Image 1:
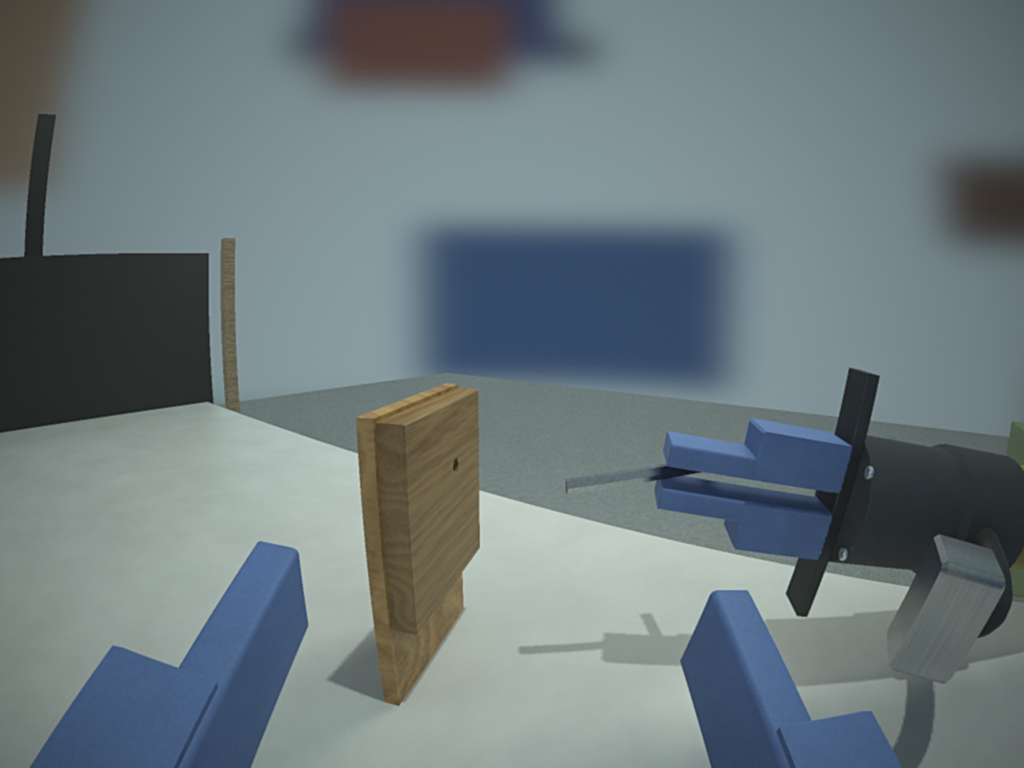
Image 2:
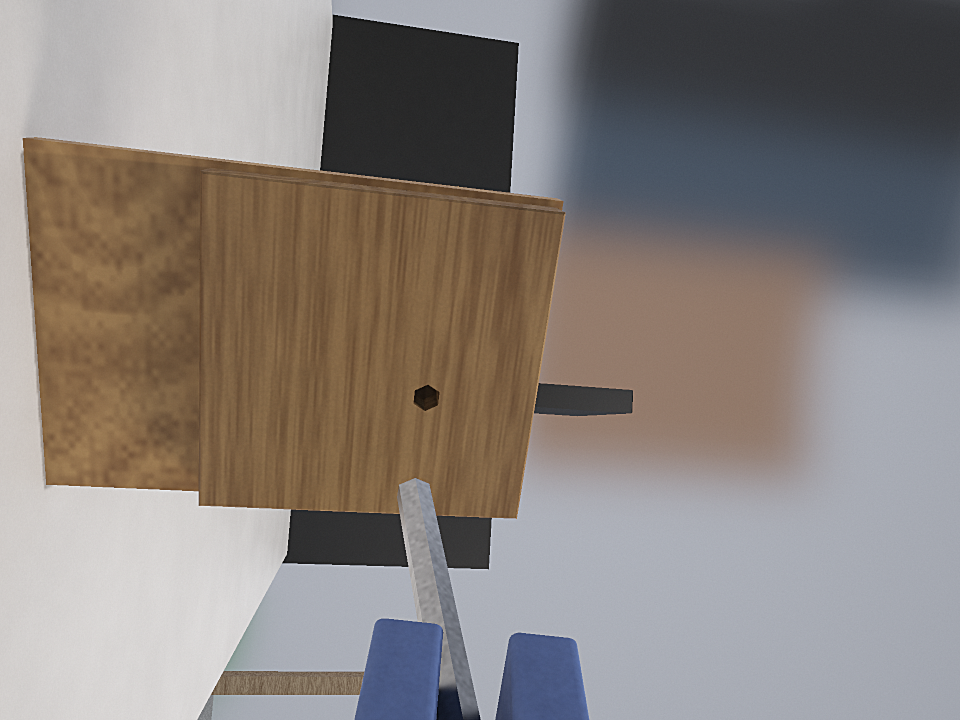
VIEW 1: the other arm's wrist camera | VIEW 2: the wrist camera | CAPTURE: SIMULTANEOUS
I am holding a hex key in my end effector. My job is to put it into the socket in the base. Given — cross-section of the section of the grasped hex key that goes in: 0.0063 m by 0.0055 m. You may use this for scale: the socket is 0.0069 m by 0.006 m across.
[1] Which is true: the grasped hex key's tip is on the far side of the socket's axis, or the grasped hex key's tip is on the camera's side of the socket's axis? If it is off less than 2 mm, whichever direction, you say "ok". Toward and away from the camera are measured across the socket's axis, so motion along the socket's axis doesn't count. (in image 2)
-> ok
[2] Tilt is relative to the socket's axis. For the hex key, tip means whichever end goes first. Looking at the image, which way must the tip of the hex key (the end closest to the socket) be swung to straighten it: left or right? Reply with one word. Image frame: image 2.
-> right
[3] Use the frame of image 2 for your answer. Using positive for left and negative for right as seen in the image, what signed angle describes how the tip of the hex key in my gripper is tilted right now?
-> 4°
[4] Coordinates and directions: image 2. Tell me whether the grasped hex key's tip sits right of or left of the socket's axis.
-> left
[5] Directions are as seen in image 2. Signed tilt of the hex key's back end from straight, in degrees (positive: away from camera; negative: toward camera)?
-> +18°
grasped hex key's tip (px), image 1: (565, 486)
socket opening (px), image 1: (455, 465)
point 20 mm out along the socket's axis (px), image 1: (503, 469)
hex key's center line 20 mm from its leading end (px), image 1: (614, 479)
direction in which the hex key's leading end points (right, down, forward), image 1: [-0.99, 0.13, -0.03]
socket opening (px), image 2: (426, 397)
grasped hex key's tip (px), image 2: (412, 489)
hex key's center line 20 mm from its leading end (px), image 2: (430, 581)
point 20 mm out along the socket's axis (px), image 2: (432, 432)
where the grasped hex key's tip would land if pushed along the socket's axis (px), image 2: (404, 396)
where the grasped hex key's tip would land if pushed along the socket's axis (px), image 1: (456, 477)
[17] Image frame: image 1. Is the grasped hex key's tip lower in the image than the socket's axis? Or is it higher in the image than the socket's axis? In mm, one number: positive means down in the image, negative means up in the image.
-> 4.9
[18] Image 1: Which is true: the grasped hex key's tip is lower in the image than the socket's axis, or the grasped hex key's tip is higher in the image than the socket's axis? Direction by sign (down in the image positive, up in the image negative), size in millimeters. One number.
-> 4.9
